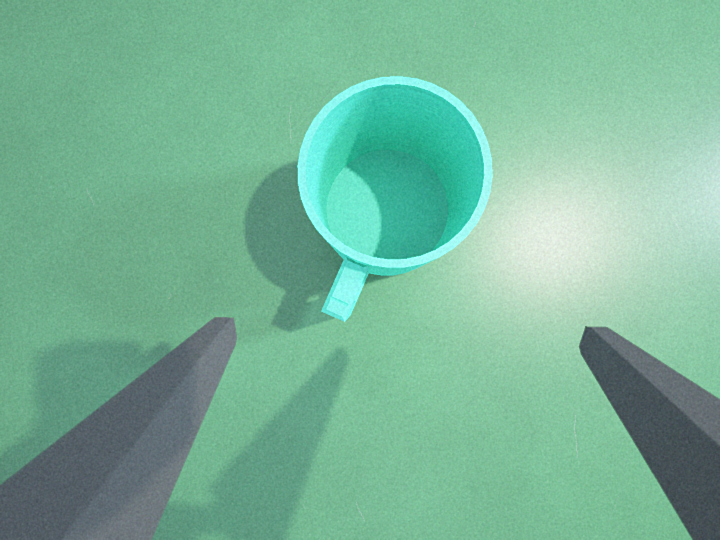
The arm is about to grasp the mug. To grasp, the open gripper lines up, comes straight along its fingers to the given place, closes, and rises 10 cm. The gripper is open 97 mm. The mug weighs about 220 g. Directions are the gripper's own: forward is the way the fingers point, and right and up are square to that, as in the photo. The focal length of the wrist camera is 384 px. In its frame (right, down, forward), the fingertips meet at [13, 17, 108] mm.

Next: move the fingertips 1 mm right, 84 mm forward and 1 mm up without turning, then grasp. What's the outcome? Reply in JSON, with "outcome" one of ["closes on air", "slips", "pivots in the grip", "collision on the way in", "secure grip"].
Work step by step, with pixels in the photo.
Open fingertips: [294, 223] and [499, 227]
Their height above the table: 65 mm
Way in: clear.
The fingers overlap it by 22 mm from their tips.
Width at the pads: 74 mm
Once gripped, the pads press on it about 20° from head-on.
Weight: about 220 g
Center of mass: [385, 207]
The pads can hold that.
Answer: {"outcome": "secure grip"}
